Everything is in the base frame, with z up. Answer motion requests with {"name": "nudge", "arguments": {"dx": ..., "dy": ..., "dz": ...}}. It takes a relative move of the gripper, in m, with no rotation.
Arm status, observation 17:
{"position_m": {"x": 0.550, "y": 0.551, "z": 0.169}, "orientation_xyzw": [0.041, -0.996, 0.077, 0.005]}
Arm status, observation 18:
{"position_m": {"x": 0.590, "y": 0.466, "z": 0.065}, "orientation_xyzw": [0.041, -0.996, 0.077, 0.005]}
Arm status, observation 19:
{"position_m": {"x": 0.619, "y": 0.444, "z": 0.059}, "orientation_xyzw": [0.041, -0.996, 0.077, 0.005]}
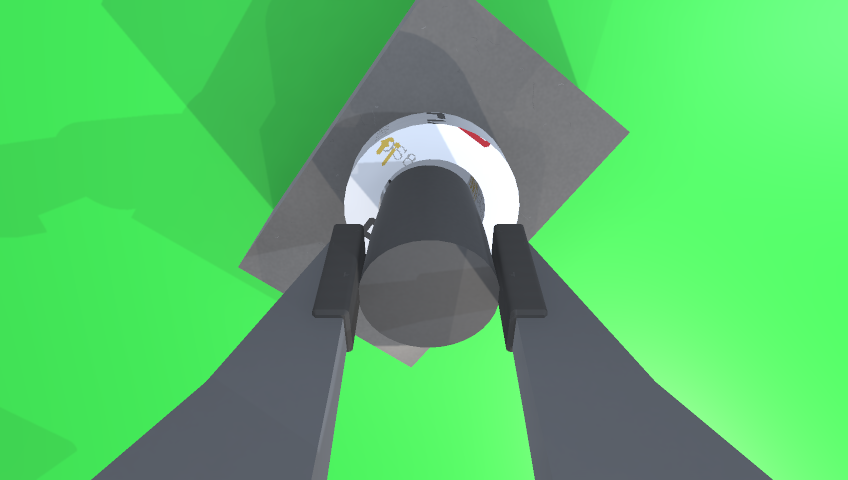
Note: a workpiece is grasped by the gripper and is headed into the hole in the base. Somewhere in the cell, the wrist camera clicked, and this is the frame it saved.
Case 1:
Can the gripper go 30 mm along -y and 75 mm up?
{"name": "nudge", "arguments": {"dx": 0.000, "dy": -0.030, "dz": 0.075}}
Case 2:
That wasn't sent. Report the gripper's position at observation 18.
{"x": 0.590, "y": 0.466, "z": 0.065}
